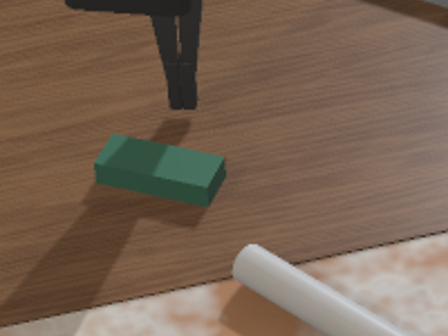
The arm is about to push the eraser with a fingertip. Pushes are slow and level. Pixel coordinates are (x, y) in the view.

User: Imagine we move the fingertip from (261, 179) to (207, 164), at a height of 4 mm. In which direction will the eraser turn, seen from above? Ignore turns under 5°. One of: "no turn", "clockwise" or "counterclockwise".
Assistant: counterclockwise
